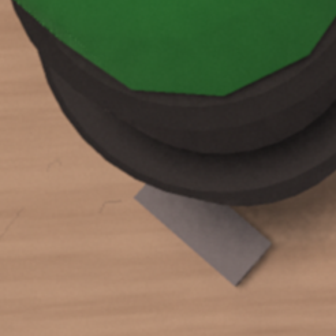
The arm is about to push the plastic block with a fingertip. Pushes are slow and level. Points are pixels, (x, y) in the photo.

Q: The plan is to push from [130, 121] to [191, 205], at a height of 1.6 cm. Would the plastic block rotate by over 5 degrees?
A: No
